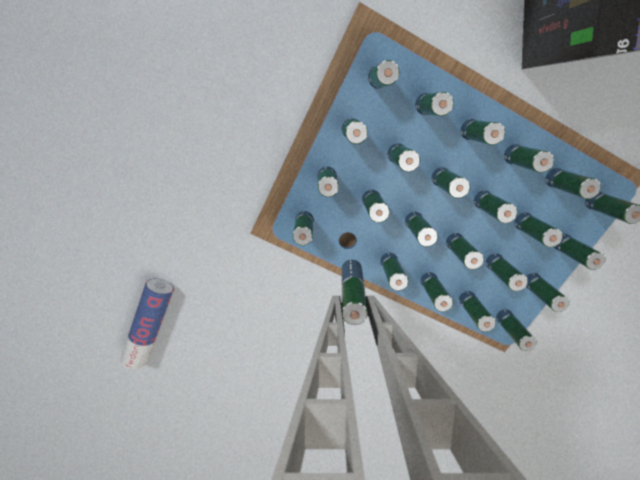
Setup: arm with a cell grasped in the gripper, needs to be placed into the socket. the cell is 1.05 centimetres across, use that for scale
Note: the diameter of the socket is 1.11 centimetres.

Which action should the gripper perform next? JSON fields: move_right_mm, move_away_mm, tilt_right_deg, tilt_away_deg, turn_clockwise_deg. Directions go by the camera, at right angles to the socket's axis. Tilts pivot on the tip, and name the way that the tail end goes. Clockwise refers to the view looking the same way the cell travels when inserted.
{"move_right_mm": 0.8, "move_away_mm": 0.2, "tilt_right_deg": 3, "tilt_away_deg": 1, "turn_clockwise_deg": 0}
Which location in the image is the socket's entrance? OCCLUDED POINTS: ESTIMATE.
(347, 240)
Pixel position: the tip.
(351, 268)
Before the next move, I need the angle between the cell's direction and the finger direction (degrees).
5.9
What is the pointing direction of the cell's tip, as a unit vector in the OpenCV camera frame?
[0.05, -0.34, 0.94]
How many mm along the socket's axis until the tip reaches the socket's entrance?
41.1 mm
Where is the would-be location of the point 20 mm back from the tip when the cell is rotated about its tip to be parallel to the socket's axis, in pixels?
(355, 286)
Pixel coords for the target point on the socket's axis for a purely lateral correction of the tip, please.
(353, 268)
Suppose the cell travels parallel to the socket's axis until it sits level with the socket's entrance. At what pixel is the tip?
(346, 240)
